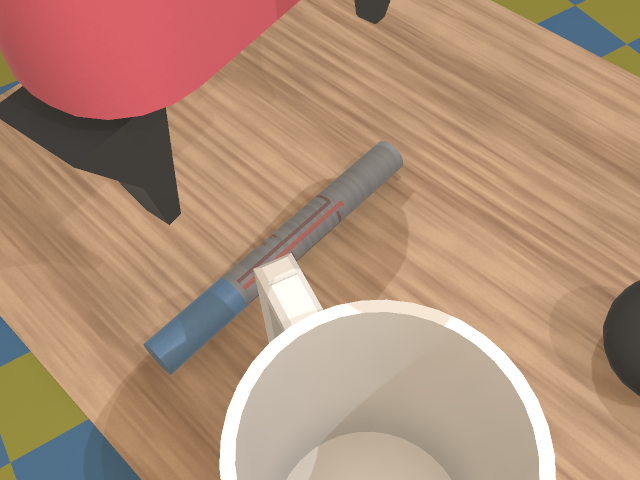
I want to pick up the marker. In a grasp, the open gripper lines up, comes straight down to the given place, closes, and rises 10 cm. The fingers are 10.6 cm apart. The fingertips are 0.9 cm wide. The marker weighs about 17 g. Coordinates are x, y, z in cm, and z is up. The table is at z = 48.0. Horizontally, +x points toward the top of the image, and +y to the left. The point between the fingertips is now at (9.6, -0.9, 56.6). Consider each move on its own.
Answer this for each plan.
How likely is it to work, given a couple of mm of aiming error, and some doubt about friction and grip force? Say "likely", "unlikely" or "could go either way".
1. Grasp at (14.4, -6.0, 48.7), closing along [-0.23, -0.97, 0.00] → unlikely
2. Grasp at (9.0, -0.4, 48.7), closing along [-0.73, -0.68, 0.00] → likely
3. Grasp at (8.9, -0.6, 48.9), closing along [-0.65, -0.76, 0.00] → could go either way
